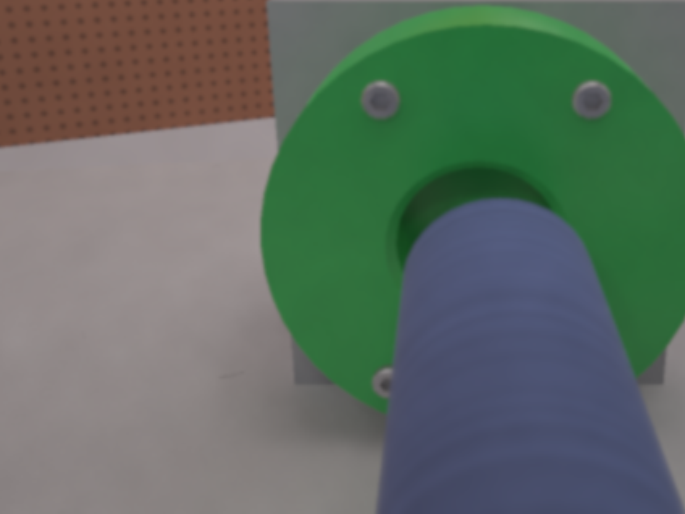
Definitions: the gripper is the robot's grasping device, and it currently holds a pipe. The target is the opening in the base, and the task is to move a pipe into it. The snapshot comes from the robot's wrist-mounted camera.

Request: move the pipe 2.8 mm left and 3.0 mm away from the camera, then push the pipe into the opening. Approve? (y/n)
Yes. It's already straight, so go ahead.

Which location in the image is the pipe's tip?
[498, 286]

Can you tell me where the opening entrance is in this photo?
[478, 248]

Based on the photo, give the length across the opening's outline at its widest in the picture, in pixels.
166 px

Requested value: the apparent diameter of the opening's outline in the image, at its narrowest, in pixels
150 px

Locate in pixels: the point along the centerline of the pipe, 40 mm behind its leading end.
[520, 469]

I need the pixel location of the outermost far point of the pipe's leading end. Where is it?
[504, 368]

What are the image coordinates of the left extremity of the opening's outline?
[395, 255]

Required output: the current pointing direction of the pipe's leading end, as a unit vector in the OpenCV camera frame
[-0.01, -0.30, 0.95]

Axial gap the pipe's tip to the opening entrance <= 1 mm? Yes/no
no

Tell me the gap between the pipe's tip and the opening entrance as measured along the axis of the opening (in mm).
19.8 mm

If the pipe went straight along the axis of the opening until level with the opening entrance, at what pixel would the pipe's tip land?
[492, 233]

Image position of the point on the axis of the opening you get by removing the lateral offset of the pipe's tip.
[481, 304]

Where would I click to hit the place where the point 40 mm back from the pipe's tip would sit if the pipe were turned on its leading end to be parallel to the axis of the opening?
[516, 469]

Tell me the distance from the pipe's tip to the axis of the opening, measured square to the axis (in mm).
4.1 mm
